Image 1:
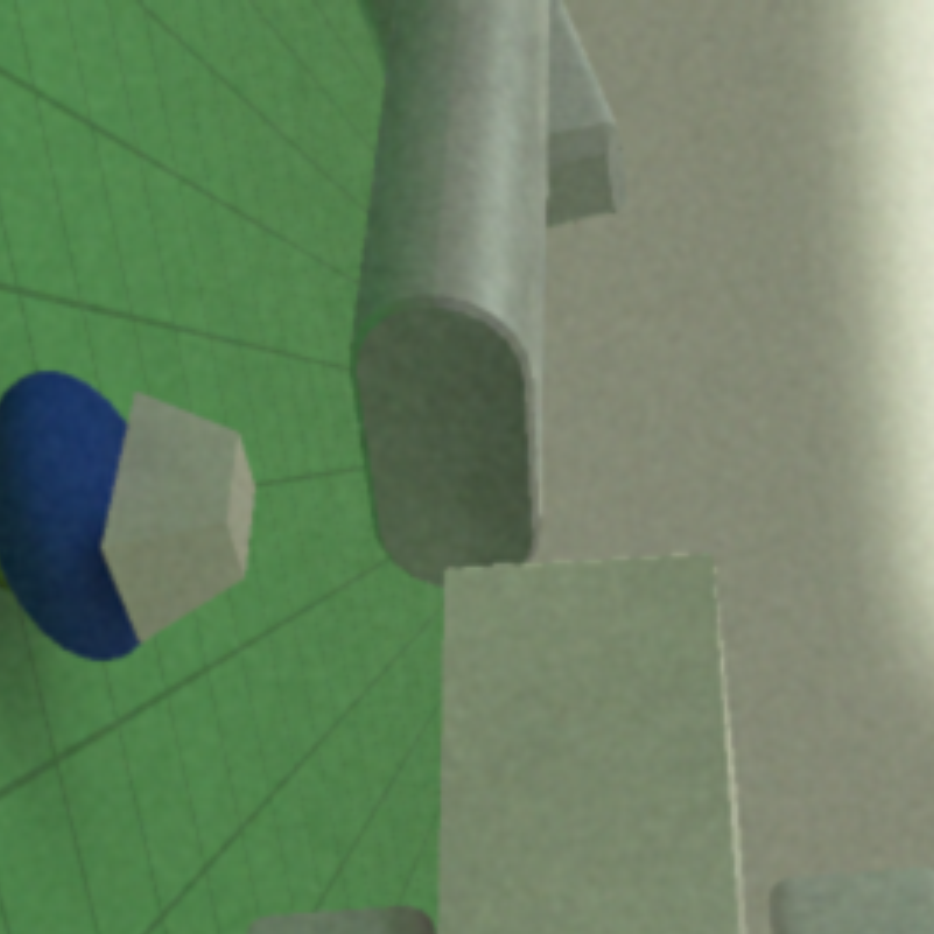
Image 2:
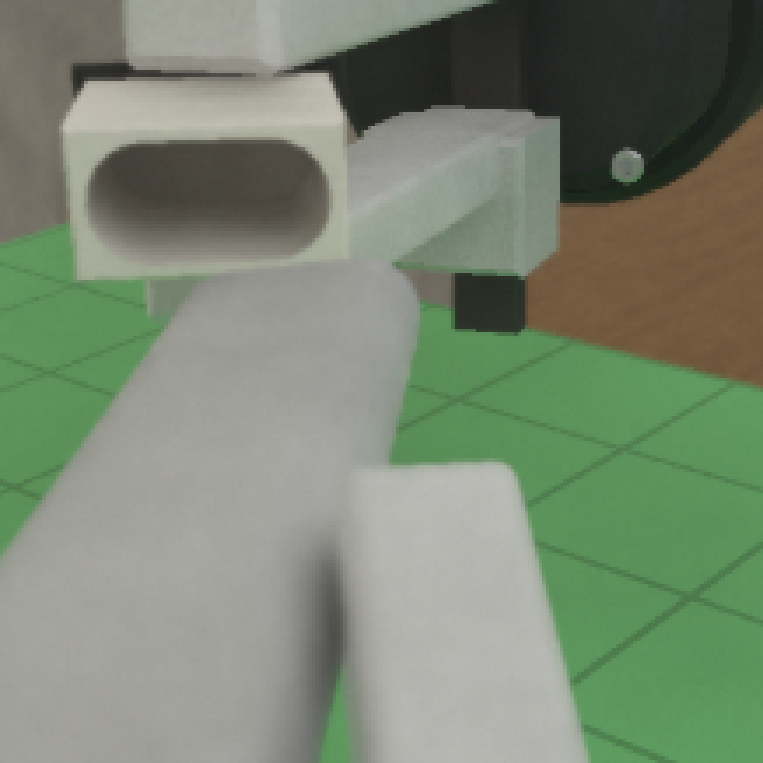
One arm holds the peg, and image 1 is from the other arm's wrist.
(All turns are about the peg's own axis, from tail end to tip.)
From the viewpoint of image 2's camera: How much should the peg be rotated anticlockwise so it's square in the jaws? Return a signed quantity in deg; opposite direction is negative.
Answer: -6

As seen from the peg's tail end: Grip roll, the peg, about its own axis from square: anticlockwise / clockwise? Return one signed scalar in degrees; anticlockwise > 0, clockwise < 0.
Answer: 6

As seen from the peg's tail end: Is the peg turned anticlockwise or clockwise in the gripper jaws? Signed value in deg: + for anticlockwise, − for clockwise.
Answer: 6

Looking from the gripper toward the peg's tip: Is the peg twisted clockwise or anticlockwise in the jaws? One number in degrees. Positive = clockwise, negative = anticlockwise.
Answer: -6
